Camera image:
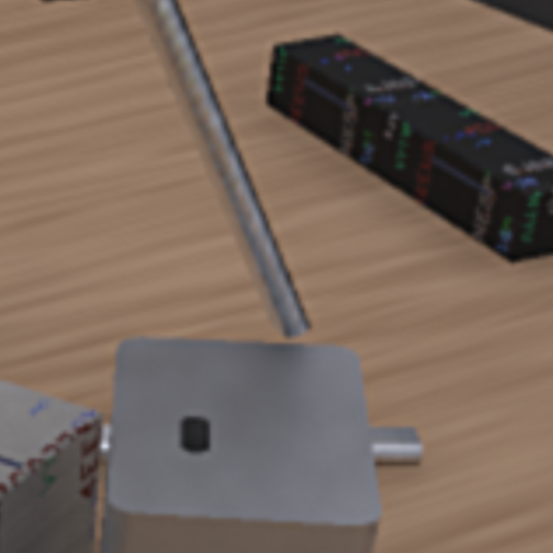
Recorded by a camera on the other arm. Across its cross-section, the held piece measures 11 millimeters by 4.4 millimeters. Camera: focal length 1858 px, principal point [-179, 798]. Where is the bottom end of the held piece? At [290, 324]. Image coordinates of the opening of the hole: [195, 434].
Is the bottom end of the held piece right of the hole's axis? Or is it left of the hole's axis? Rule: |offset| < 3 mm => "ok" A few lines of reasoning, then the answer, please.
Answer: Lower end at [290, 324], hole at [195, 434]
Gap along the axis ≈ 1.7 mm
Pushed straight in, it lands at [289, 334]
Its miss has a component of 80.1 px right
Scale that way ≈ 6.4 px/mm
Offset = 80.1 / 6.4 = 12.5 mm
=> right
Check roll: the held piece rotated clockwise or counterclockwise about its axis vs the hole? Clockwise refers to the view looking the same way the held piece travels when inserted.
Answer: counterclockwise
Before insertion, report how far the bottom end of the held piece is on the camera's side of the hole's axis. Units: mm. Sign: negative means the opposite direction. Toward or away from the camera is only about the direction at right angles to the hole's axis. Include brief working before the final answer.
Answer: Lower end at [290, 324], hole at [195, 434]
Gap along the axis ≈ 1.7 mm
Pushed straight in, it lands at [289, 334]
Its miss has a component of 107.7 px farther from the camera
Scale that way ≈ 3.01 px/mm
Offset = 107.7 / 3.01 = 35.8 mm
=> -35.8
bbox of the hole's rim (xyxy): [179, 416, 210, 453]
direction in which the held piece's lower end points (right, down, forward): [0.48, 0.72, 0.51]
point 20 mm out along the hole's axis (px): [209, 313]
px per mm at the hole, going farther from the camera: 3.3
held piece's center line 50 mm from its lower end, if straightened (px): [337, 12]
